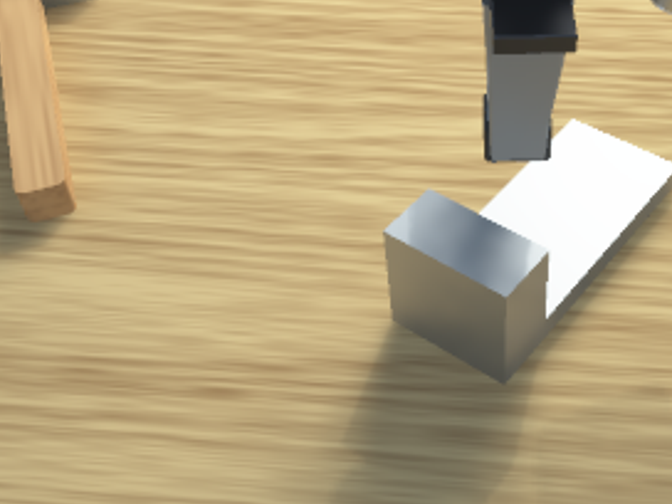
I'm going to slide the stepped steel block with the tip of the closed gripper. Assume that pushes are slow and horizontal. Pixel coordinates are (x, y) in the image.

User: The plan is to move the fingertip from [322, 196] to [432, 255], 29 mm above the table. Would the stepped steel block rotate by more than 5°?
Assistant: Yes
